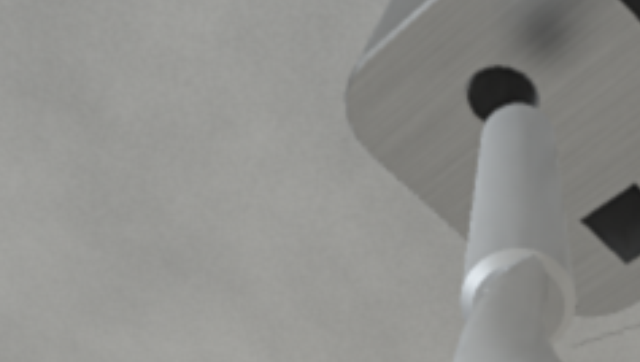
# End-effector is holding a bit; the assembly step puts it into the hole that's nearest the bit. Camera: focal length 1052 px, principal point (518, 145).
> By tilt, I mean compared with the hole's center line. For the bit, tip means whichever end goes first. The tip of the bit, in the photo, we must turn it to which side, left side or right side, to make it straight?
right
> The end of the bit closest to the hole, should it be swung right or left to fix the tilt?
It should be swung right.
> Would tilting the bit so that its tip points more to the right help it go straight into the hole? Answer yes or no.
yes
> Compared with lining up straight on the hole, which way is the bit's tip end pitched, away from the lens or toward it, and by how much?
Away from the lens, 18°
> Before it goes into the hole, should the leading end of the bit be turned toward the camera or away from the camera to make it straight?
toward
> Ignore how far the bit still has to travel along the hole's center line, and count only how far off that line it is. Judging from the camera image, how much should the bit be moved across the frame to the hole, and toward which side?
3 mm toward the left
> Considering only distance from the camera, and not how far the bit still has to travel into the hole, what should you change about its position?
Move it farther from the camera
